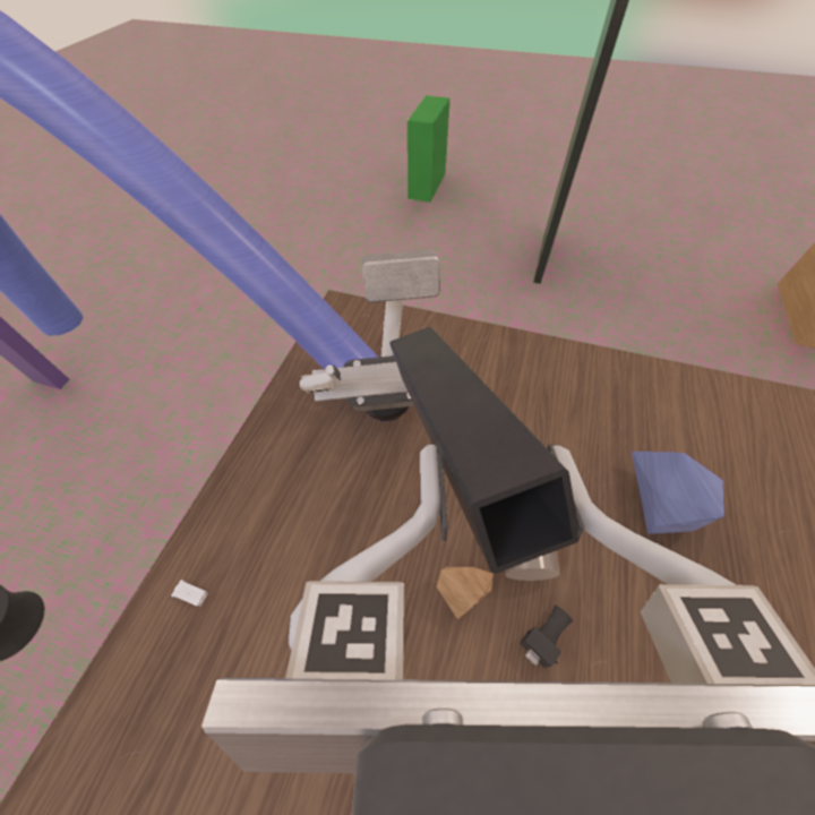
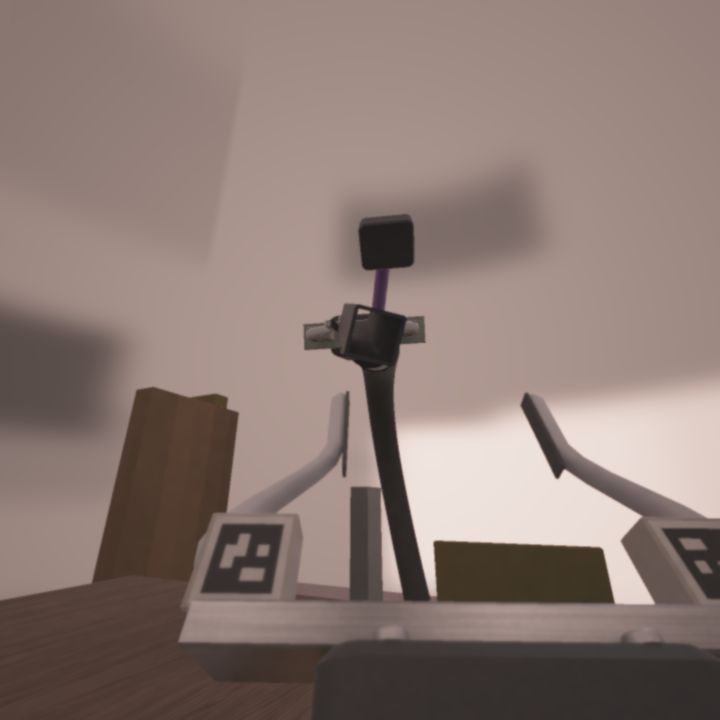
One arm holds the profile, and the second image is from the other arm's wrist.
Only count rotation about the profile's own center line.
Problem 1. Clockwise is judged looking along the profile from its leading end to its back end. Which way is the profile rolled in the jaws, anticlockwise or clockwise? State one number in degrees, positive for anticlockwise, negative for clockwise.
-18.1
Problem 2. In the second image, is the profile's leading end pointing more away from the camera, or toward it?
Toward
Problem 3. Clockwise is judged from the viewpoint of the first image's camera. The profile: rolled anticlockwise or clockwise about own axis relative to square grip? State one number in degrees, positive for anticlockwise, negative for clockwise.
18.1
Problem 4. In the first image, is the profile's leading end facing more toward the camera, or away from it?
Away
